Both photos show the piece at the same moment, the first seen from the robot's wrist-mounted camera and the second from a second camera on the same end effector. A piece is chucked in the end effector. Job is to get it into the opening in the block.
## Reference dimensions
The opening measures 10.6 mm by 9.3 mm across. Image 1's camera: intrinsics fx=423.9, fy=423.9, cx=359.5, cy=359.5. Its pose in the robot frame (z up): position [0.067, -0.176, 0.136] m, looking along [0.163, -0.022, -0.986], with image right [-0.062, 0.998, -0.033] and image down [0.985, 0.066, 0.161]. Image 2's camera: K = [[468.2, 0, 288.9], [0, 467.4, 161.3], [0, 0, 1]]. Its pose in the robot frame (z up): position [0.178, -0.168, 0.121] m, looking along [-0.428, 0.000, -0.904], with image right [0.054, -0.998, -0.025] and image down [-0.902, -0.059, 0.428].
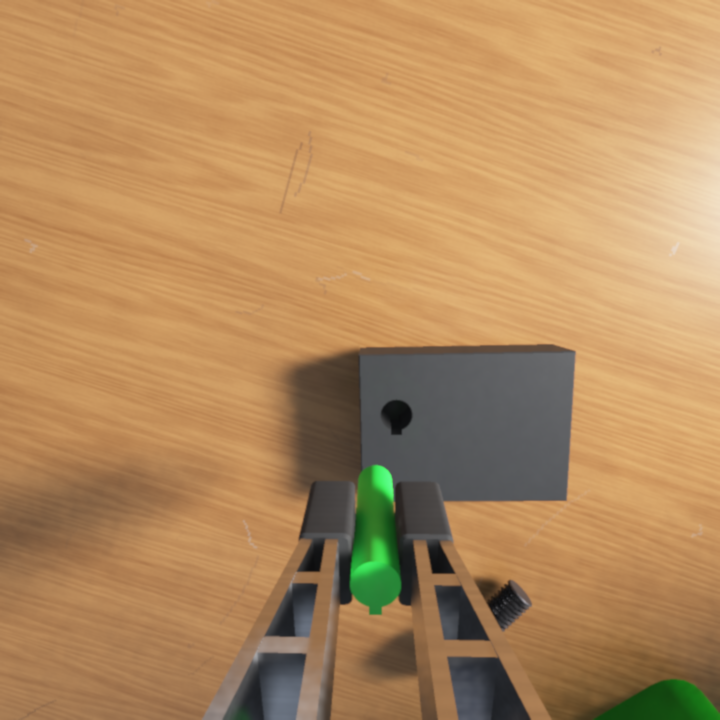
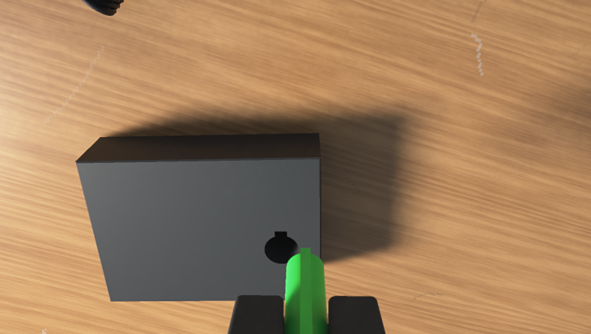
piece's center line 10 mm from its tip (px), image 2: [305, 299]

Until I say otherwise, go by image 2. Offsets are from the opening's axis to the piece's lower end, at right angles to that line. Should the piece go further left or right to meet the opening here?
left

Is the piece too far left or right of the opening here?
right
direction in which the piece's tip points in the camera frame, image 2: [0.03, -0.43, 0.90]
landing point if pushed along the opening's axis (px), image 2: [304, 216]
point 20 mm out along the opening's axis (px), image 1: [400, 438]
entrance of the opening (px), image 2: [281, 249]
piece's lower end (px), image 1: [374, 481]
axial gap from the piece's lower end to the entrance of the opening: 21 mm
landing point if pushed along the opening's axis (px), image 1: [374, 449]
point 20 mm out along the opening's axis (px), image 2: [278, 301]

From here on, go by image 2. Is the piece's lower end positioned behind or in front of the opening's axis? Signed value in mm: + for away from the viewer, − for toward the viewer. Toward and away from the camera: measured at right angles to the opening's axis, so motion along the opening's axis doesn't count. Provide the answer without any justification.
-11

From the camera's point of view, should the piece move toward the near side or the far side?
Toward the far side.
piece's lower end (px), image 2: [305, 268]
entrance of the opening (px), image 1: [396, 415]
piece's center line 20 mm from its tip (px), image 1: [375, 525]
